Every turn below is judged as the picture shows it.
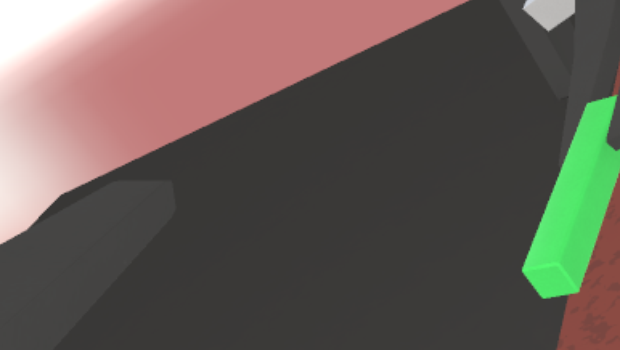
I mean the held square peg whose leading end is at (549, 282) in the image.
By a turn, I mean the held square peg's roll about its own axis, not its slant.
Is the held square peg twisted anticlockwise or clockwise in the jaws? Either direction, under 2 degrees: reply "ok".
clockwise
